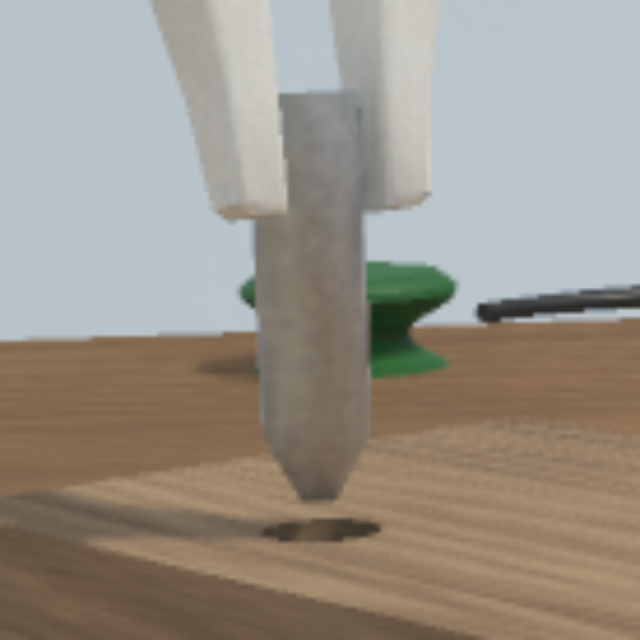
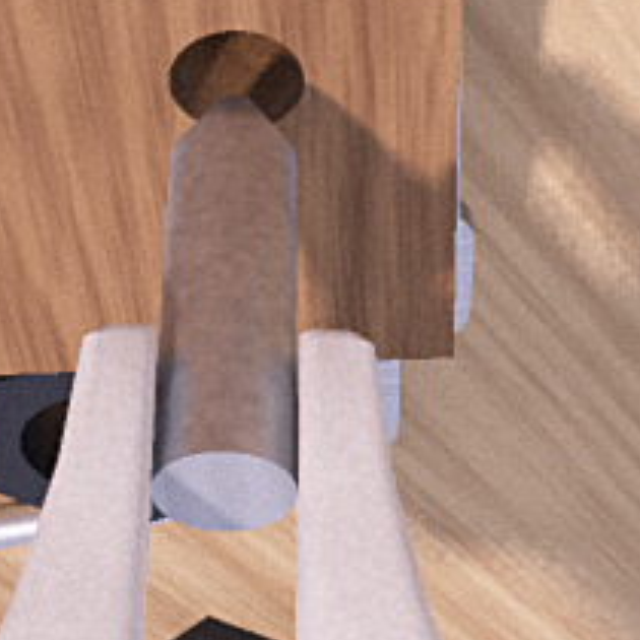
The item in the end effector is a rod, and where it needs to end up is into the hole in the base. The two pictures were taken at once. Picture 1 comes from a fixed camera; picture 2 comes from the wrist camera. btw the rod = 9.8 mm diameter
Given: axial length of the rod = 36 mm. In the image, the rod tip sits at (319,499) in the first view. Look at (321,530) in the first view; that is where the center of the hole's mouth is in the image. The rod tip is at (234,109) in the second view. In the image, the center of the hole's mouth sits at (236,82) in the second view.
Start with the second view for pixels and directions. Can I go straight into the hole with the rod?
Yes. It's lined up and straight, so guide it straight in.
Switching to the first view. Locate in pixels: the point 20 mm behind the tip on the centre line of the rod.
(310,276)
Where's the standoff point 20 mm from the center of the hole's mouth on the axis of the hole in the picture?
(313,308)
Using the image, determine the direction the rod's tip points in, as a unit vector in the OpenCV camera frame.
[0.01, 0.99, 0.16]
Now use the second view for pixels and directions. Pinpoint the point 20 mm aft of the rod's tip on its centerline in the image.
(229,305)
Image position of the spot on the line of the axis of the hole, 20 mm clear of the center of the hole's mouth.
(231,273)
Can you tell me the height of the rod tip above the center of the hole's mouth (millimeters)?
2.7
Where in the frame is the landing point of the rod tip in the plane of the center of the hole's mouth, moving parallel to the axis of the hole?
(235,85)
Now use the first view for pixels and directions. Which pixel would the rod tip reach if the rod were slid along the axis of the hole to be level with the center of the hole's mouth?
(320,529)
